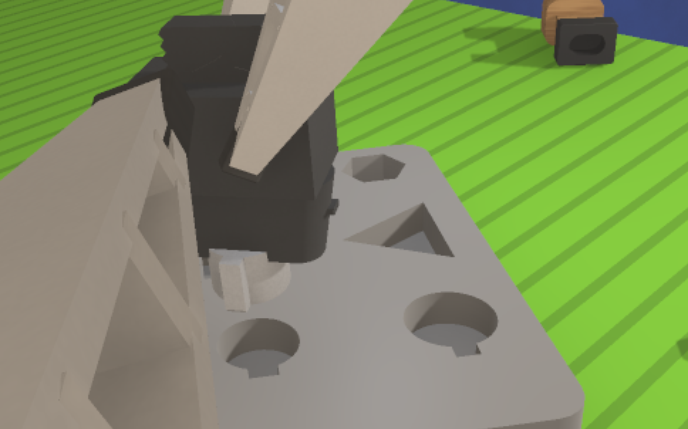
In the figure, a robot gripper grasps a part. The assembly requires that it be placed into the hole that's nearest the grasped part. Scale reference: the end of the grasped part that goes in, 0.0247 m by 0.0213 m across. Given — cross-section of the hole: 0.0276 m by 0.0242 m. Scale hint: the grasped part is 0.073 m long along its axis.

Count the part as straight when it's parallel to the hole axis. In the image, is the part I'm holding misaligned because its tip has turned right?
Yes
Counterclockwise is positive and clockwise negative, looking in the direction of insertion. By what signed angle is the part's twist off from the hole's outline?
-23°
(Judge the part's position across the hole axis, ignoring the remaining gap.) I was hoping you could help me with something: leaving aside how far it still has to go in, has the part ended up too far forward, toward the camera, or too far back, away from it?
forward
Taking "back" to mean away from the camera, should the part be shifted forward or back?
back
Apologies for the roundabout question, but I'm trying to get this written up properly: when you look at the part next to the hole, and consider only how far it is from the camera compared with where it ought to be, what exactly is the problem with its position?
It's too close to the camera
